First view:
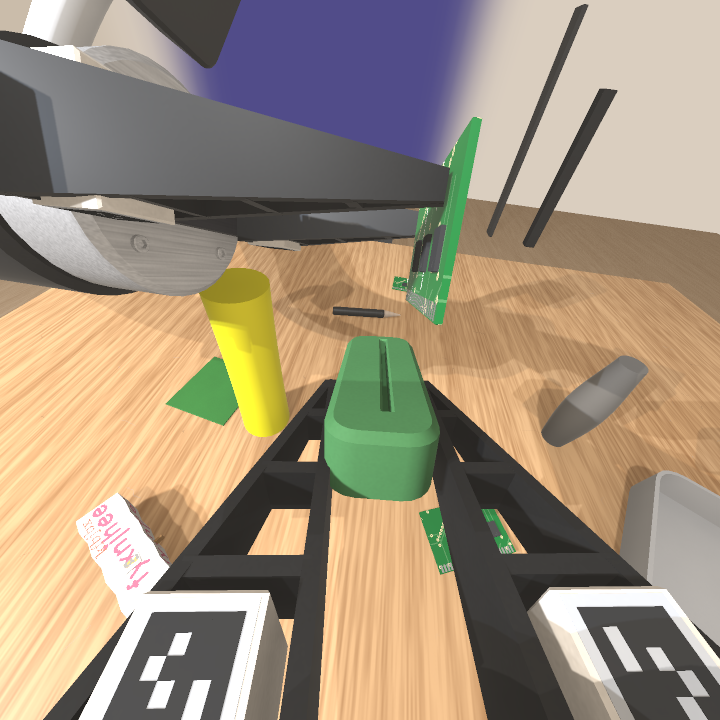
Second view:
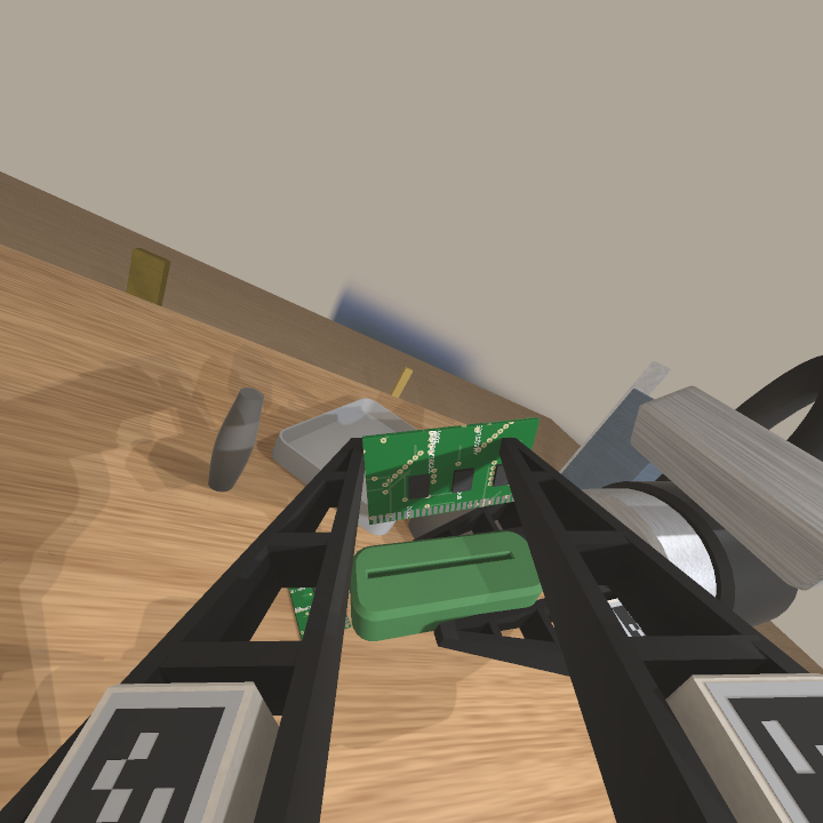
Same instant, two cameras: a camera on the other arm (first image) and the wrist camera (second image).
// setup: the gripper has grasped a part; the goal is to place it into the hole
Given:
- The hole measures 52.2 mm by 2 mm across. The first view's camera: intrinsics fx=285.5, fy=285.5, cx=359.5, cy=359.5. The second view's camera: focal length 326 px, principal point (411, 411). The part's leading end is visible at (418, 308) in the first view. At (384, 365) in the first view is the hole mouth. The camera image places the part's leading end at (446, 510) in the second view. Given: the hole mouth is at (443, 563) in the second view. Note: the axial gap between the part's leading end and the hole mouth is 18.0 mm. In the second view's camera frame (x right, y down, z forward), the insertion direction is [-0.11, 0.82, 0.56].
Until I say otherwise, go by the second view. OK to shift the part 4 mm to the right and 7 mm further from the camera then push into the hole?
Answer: No. That move goes the wrong way. Swing the part's rear end 6 deg to the right, pivoting on its leading end. Shift the part 4 mm to the right and 7 mm nearer to the camera. Then guide it straight in.
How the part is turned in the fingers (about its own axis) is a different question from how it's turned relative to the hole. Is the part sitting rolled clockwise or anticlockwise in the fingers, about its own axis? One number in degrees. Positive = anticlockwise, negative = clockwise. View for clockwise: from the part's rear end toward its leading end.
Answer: 11
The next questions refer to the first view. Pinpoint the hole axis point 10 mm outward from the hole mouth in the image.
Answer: (387, 334)
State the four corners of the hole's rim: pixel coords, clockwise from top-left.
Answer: (380, 339), (385, 339), (391, 409), (382, 409)
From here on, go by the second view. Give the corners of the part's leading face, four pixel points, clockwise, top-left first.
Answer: (370, 521), (514, 498), (516, 501), (371, 525)
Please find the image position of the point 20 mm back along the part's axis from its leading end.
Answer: (451, 465)
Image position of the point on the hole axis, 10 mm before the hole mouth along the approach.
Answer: (448, 546)
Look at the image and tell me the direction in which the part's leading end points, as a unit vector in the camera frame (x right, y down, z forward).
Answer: [-0.02, 0.85, 0.53]
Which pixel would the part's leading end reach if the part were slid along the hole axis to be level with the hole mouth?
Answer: (438, 542)
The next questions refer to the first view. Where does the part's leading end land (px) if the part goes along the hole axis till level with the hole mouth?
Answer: (411, 367)
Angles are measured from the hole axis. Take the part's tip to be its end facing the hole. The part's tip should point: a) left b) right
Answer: b
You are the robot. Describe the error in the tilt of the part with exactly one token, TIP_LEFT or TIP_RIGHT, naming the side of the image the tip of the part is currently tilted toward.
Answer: TIP_LEFT
